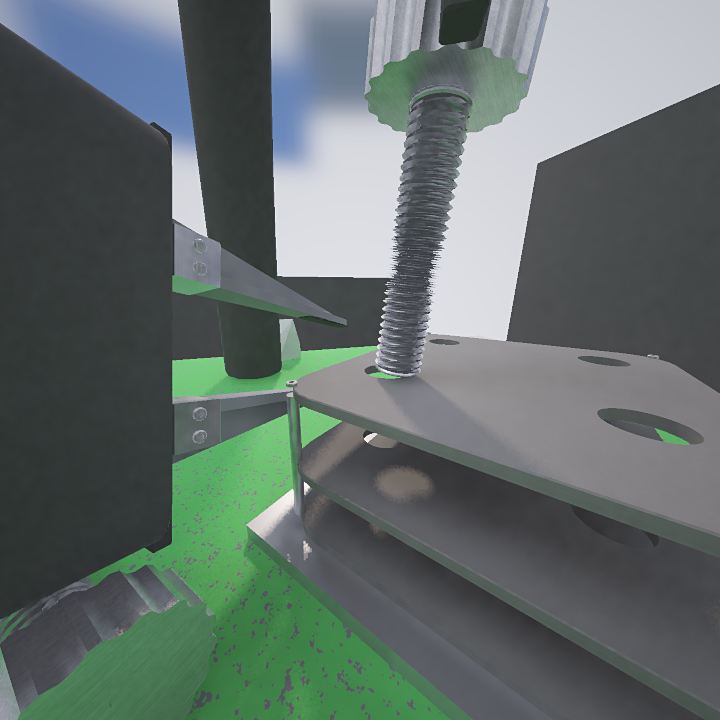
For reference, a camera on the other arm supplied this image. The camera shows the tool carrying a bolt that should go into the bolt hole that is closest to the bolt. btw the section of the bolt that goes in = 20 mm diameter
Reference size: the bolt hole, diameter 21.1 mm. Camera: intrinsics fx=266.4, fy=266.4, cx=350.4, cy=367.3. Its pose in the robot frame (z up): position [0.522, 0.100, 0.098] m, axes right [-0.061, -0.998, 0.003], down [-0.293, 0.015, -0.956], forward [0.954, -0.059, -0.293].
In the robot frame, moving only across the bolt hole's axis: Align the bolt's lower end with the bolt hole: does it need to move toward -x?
No
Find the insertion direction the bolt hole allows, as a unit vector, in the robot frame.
[0.00, 0.00, -1.00]
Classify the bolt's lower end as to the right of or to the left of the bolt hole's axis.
Right
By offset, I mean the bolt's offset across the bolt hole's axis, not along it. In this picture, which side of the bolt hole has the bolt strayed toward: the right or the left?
It has strayed toward the right.
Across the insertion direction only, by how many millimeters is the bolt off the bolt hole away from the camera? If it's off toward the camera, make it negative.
-7.2 mm
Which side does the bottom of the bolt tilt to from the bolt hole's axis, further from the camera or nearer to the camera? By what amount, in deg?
Further, 4°
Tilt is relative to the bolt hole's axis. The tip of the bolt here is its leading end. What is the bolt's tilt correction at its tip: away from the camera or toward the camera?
The tip needs 4° toward the camera.
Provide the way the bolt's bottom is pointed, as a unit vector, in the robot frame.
[0.08, 0.08, -0.99]
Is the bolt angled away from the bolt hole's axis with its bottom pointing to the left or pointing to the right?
Left
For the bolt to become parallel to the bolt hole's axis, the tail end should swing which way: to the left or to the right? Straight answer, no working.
Left
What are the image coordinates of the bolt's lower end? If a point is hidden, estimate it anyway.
(397, 369)
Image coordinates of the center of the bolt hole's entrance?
(386, 370)
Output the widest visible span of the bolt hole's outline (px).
45 px
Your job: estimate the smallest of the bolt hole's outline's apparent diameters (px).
14 px
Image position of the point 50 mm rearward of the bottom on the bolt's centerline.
(417, 243)
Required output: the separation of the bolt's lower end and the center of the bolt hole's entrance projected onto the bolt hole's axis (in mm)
3.4 mm
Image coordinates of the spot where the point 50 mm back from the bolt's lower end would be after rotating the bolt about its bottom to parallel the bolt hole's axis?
(404, 243)
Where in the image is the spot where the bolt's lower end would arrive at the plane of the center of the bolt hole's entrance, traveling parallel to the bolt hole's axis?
(396, 376)
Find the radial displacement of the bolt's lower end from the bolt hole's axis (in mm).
8.5 mm
